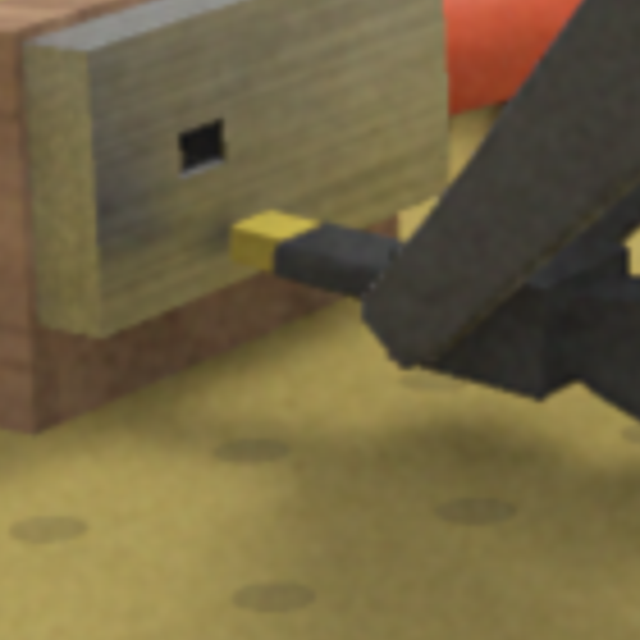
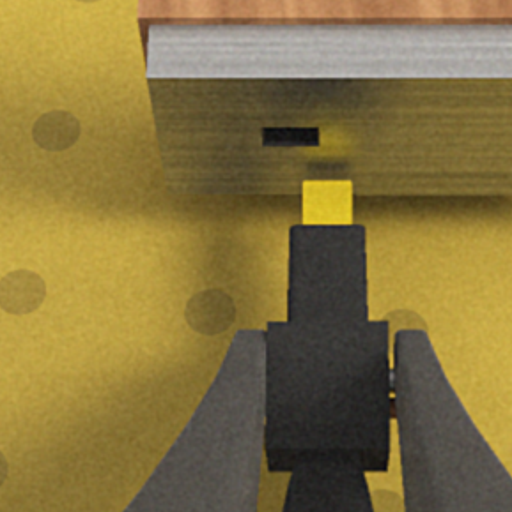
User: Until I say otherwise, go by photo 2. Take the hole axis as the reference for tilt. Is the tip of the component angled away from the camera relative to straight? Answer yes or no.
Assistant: no

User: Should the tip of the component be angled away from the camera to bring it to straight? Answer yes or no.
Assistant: yes

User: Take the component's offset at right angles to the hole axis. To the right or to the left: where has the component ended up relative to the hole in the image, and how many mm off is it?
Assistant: To the right, 3.6 mm

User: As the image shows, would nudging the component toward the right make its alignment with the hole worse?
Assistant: Yes

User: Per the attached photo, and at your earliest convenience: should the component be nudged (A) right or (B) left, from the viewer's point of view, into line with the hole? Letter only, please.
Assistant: B

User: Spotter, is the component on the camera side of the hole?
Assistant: No

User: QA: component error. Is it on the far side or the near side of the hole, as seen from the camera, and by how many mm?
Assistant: Far side, 7.2 mm

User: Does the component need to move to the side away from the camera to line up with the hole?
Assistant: No
